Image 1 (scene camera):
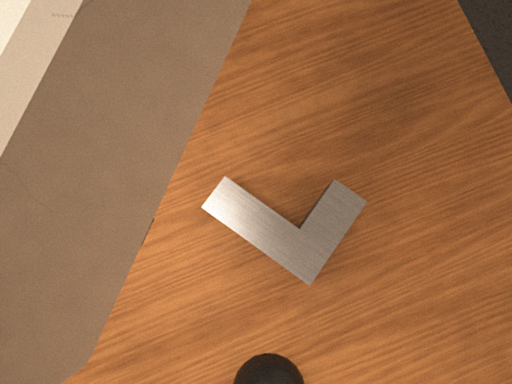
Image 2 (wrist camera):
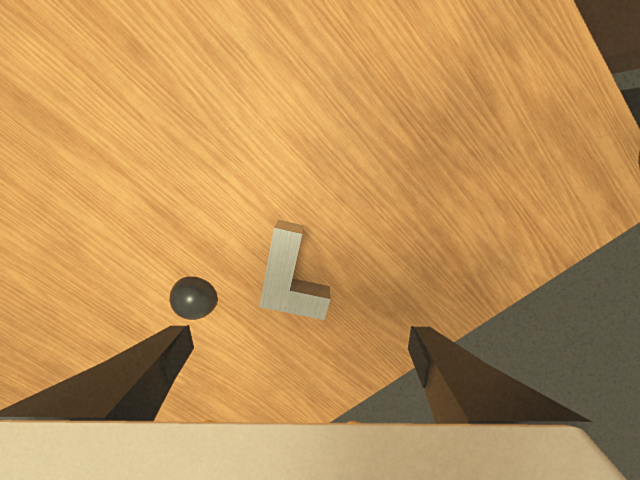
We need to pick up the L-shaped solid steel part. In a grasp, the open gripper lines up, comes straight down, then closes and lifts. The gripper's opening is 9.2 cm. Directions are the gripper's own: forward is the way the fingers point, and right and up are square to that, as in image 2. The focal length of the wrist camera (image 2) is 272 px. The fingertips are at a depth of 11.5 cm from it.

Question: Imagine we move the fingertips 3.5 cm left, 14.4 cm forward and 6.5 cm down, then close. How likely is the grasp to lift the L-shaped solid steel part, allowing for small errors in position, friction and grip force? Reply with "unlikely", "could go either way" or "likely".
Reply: unlikely

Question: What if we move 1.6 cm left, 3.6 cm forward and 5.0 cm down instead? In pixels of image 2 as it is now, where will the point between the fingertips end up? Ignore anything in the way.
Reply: (281, 360)
